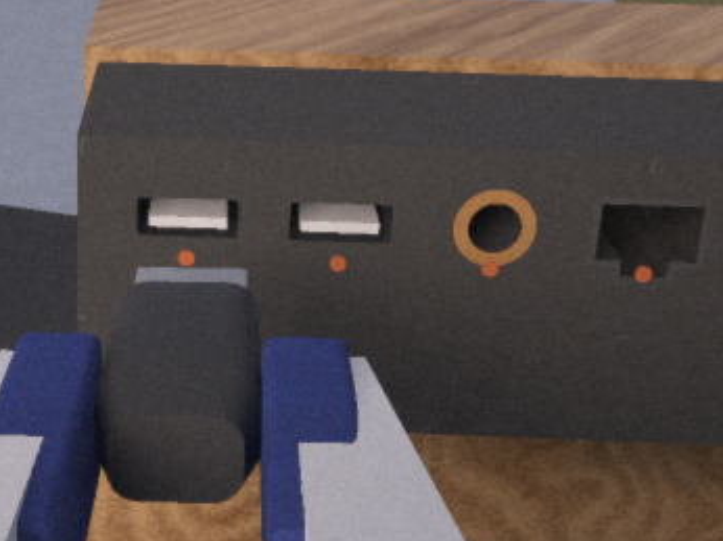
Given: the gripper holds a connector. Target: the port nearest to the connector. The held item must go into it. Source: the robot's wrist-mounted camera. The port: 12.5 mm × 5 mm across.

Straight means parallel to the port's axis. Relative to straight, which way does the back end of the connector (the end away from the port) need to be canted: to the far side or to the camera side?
Far side
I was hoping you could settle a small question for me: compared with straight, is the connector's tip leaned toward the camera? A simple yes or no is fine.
No
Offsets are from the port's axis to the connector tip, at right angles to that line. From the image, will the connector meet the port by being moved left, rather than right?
Yes
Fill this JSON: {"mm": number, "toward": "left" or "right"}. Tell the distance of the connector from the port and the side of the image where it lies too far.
{"mm": 1, "toward": "right"}
